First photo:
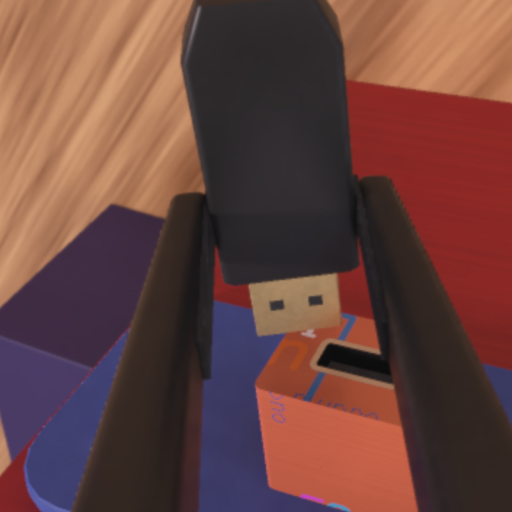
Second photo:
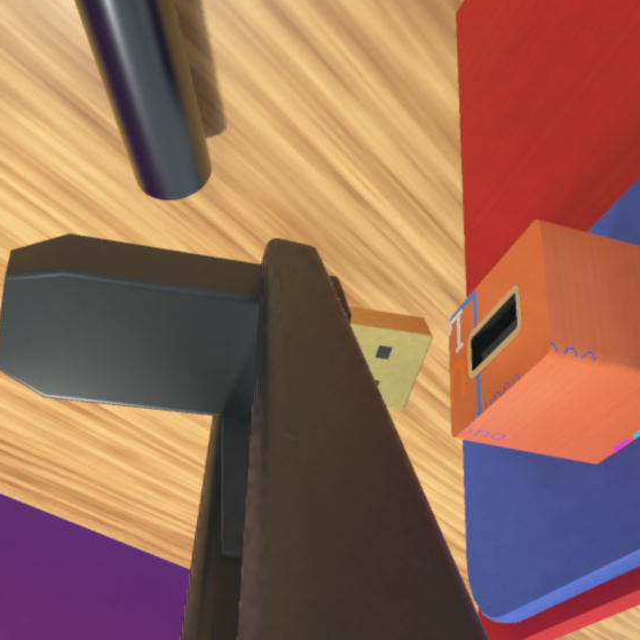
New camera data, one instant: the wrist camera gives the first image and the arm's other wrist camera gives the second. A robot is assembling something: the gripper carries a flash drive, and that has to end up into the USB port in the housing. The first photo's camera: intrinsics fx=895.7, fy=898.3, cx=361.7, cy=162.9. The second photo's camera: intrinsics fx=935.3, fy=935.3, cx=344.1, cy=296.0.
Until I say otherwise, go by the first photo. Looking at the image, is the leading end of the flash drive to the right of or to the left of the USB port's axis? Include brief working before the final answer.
Leading end at x=299, y=320, USB port at x=361, y=363
Gap along the axis ≈ 7.0 mm
Pushed straight in, it lands at x=302, y=357
Its miss has a component of 58.5 px to the left
Scale that way ≈ 6.88 px/mm
Offset = 58.5 / 6.88 = 8.5 mm
So: left

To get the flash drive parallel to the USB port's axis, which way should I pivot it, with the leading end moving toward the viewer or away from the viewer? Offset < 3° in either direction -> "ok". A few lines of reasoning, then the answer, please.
If it were straight, the flash drive would be seen about 49° from end-on
It's seen about 45° from end-on
Its rear end leans 49 - 45 = 4° toward the viewer, so its leading end points away from the viewer
So: toward

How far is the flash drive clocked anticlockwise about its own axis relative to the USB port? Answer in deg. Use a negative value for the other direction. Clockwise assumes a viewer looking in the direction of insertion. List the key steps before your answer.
Across its leading end, its midline runs from x=257, y=325 to x=341, y=315
Matched to the USB port, that would run from x=261, y=311 to x=338, y=330
So it's rolled about 27° anticlockwise
So: 27

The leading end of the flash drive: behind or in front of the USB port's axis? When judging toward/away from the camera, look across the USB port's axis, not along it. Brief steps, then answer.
The first photo: leading end at x=299, y=320, USB port at x=361, y=363
The second photo: leading end at x=414, y=364, USB port at x=493, y=333
Let g be the gap along the axis, d the offset away from the first photo's camera, and s the offset to the right in the first photo
s ≈ -8.5 mm
In the first photo it looks 6.3 mm out along the axis: 0.72 g + 0.7 d + 0.03 s = 6.3
In the second photo it looks 9.0 mm out along the axis: 0.91 g + 0.35 d - 0.21 s = 9.0
Solving: g = 7.2 mm, d = 2.0 mm
So: behind

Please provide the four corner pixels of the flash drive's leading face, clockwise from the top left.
x=256, y=314, x=339, y=304, x=342, y=326, x=257, y=337

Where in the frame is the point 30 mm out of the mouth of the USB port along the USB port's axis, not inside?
x=353, y=189

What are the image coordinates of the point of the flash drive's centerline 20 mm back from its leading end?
x=284, y=210

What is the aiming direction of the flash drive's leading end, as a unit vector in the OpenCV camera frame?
[0.05, 0.81, 0.58]

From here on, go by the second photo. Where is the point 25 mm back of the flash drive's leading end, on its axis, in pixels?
x=226, y=338

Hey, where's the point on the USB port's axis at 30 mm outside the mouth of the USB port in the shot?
x=262, y=282

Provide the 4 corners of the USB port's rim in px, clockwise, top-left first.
x=515, y=291, x=518, y=326, x=472, y=372, x=470, y=339

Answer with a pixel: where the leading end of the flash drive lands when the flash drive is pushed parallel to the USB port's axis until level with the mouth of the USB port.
x=464, y=374
